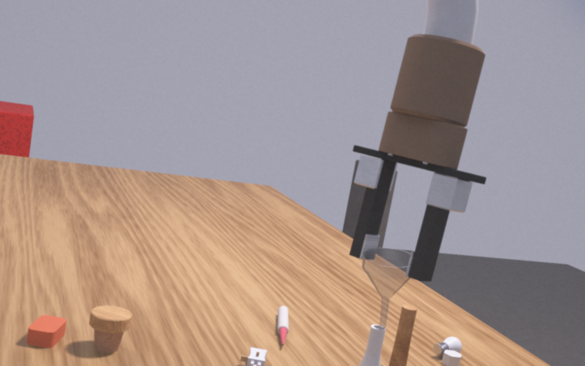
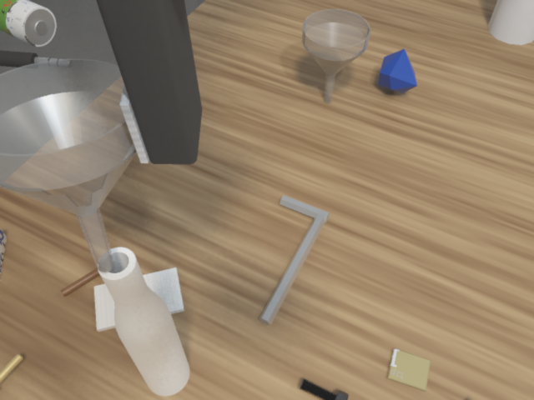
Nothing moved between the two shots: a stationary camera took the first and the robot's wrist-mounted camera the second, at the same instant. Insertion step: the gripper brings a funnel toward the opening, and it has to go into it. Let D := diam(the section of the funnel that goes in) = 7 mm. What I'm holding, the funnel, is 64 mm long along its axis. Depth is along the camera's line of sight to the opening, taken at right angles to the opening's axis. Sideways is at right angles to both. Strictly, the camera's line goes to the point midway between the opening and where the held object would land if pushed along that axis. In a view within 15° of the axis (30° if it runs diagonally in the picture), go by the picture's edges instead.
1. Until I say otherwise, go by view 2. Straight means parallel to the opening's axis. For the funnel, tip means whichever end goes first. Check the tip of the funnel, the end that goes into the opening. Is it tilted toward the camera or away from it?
Toward the camera
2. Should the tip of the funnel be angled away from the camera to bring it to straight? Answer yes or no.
yes
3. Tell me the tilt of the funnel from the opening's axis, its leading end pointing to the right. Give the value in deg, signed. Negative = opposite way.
-5
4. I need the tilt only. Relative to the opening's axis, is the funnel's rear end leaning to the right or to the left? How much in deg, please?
5° right
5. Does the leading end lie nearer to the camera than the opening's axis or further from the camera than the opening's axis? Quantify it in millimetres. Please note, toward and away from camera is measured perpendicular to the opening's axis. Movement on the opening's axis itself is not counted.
0.1 mm nearer
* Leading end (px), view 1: (382, 327)
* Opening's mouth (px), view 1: (378, 327)
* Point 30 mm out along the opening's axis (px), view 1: (385, 293)
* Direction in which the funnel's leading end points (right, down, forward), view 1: [-0.06, 0.96, 0.26]
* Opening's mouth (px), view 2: (116, 262)
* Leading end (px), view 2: (106, 266)
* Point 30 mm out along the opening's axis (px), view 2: (92, 209)
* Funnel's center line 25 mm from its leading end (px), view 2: (88, 212)
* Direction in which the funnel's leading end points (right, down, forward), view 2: [0.00, 0.73, 0.68]
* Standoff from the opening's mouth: 0.9 mm
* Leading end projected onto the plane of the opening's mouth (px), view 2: (106, 267)
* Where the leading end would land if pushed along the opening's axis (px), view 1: (382, 328)
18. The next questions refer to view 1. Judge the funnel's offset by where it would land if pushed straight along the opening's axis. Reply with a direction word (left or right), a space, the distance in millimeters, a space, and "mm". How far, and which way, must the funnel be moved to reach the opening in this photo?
left 3.5 mm
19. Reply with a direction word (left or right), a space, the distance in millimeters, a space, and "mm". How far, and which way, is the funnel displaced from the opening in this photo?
right 3.5 mm
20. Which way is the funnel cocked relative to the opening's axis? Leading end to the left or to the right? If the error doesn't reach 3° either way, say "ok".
Right
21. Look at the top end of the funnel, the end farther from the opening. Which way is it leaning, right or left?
Left
